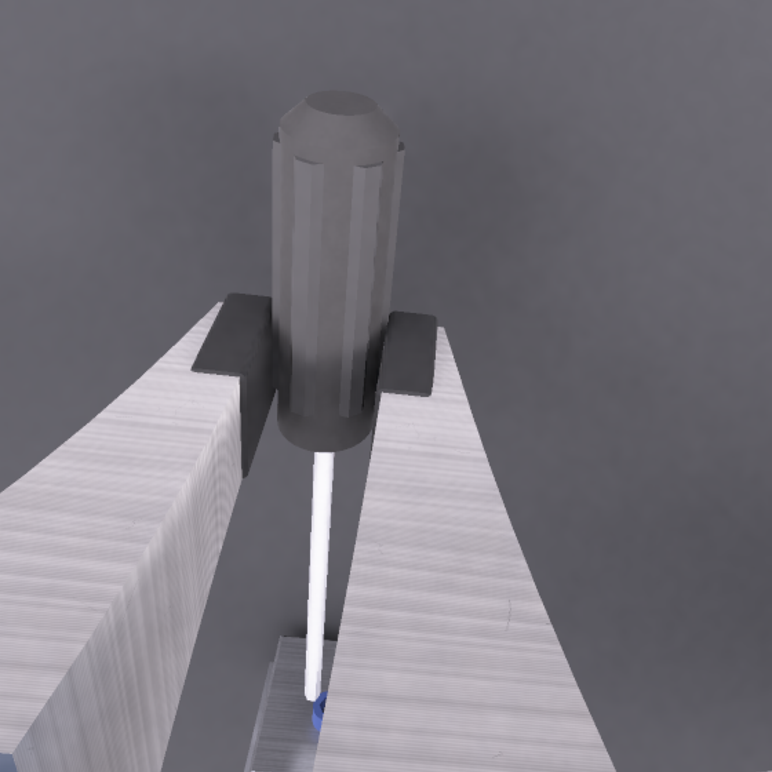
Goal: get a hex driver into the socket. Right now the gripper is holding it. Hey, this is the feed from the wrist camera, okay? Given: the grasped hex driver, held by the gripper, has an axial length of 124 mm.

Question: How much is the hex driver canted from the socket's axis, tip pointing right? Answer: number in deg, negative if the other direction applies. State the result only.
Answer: 0
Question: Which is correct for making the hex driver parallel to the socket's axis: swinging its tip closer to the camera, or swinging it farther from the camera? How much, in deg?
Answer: 0°
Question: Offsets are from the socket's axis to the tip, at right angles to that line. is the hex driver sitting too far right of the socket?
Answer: no
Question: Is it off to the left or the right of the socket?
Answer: left
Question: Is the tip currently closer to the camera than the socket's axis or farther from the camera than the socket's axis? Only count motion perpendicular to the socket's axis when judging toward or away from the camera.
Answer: Closer
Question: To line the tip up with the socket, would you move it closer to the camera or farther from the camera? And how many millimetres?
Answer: Farther, 1.1 mm
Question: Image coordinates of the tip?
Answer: x=312, y=694
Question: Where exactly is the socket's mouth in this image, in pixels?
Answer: x=328, y=705
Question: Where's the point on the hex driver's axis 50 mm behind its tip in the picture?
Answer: x=320, y=523
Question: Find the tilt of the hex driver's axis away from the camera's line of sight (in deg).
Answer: 31°
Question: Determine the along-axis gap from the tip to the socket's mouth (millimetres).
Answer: 5.8 mm
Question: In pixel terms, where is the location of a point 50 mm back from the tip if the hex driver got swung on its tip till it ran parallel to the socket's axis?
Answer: x=320, y=523
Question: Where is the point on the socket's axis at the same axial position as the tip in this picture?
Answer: x=329, y=689
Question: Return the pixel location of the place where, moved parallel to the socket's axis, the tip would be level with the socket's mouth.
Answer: x=311, y=711
